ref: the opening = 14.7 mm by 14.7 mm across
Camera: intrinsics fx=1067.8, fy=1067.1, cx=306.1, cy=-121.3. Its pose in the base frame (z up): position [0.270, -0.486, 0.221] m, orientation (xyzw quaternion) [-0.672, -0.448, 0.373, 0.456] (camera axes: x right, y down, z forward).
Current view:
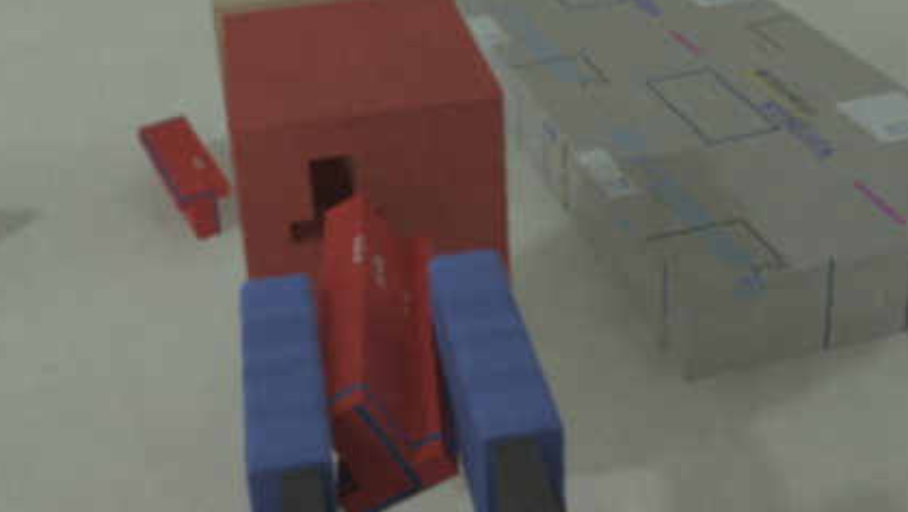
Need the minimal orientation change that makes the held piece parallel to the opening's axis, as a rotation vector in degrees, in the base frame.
[0, 1, 8]
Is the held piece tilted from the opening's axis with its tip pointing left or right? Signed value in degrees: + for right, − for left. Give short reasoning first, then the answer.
Tip at (370, 237)
30 mm back along its center line: (371, 385)
If it were straight, that would be at (406, 387)
The difference has a component of 34.1 px left
At about 8.11 px/mm, that's 34.1 / 8.11 = 4.2 mm
Its back end leans asin(4.2 / 30) = 8° that way, so its tip points right
Final answer: 8
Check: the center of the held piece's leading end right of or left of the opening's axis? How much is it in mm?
right, 3.9 mm
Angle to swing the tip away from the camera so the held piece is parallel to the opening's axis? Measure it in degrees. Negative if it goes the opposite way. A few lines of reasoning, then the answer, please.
If it were straight, the held piece would be seen about 37° from end-on
It's seen about 35° from end-on
Its back end leans 37 - 35 = 2° towards the camera, so its tip points away from the camera
Final answer: -2
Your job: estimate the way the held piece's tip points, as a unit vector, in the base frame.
[-0.93, 0.37, -0.03]
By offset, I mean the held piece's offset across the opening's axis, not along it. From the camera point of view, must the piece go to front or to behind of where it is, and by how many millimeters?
To front, 4.4 mm
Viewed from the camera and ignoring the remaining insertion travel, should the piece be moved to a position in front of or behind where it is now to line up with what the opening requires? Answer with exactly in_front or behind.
in_front
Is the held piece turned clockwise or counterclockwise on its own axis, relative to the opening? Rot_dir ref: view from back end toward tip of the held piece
counterclockwise
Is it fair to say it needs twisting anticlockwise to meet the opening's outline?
No
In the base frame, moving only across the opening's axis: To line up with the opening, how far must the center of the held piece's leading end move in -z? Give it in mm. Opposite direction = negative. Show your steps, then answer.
Move right ≈ -3.9 mm, along [0.23, 0.97, 0.11]
Move away from the camera ≈ -4.4 mm, along [0.03, 0.11, -0.99]
z: -3.9 × 0.11 + -4.4 × -0.99 = 3.9 mm
Final answer: -3.9
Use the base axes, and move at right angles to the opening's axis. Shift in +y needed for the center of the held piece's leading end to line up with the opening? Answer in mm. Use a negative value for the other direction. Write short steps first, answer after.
Move right ≈ -3.9 mm, along [0.23, 0.97, 0.11]
Move away from the camera ≈ -4.4 mm, along [0.03, 0.11, -0.99]
y: -3.9 × 0.97 + -4.4 × 0.11 = -4.3 mm
Final answer: -4.3
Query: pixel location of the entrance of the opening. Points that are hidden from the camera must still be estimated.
(334, 198)
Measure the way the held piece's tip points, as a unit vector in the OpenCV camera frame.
[0.05, -0.29, 0.96]
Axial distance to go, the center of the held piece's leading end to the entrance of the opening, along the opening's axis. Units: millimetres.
5.2 mm
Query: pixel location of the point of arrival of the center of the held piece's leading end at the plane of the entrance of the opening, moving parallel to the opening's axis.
(365, 216)
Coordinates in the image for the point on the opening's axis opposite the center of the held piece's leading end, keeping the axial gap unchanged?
(338, 219)
